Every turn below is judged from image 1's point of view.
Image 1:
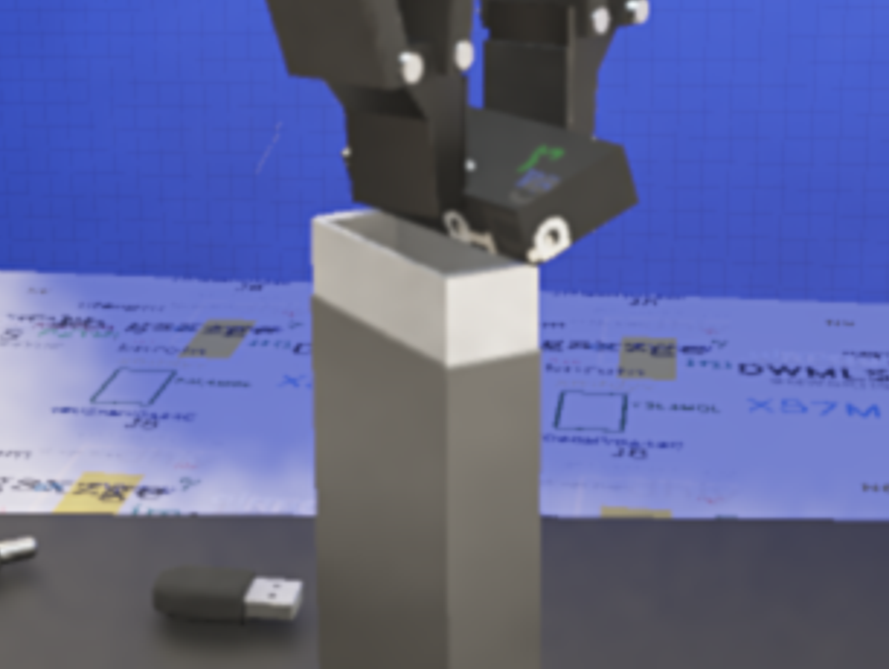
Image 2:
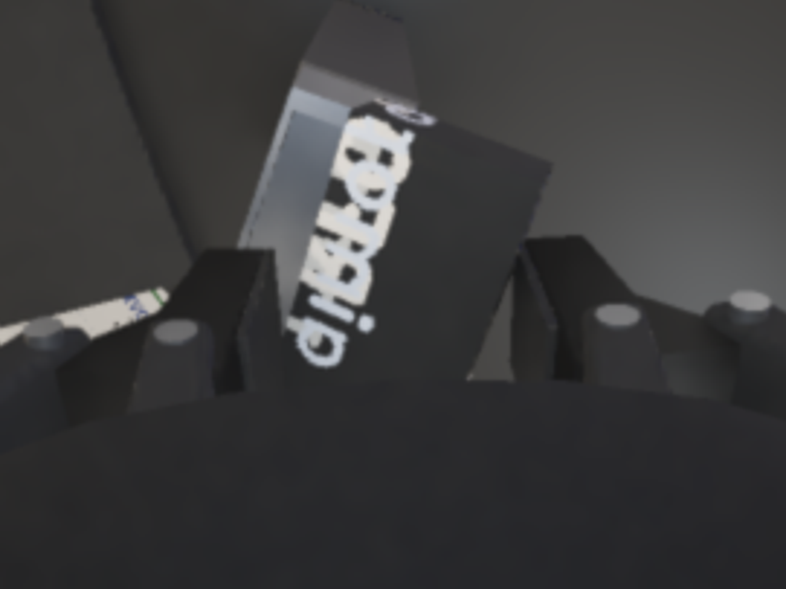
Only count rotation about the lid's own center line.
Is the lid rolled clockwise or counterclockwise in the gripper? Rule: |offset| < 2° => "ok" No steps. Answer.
clockwise
